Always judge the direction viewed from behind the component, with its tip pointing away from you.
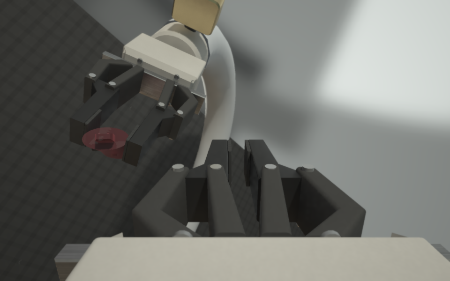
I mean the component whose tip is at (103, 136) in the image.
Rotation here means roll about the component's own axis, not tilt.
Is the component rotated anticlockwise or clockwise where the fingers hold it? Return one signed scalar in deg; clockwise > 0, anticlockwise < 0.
25.0
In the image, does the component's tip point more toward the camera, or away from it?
toward
